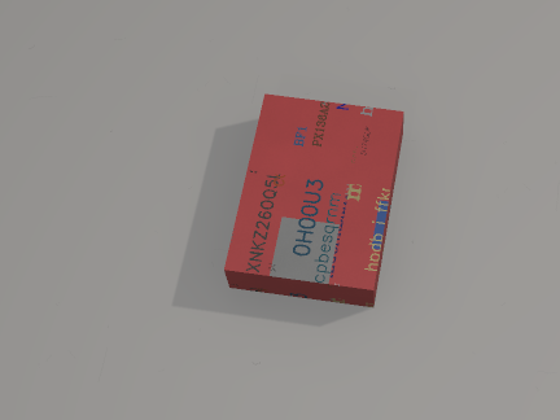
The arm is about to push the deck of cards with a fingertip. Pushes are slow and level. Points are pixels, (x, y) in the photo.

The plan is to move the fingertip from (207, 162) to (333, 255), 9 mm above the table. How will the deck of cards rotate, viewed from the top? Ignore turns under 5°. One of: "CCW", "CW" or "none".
CCW
